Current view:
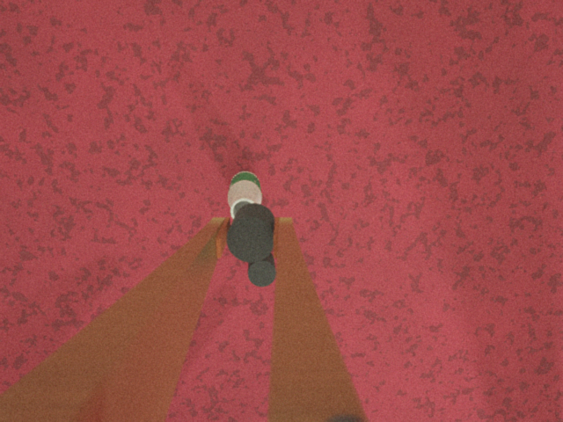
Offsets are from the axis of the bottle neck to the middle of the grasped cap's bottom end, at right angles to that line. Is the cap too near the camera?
Yes

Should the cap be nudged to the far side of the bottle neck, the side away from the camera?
Yes

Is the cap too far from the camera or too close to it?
Too close to the camera, by 4 mm.

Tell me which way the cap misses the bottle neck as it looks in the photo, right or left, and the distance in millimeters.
Right, 5 millimeters

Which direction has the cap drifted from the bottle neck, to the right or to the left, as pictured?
It has drifted to the right.

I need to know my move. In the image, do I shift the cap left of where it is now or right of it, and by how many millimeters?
Left of it, 5 mm

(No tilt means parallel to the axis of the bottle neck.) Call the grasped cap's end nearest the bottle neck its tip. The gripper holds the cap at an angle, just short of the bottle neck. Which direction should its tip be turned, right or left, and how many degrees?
Left, 4.7 degrees
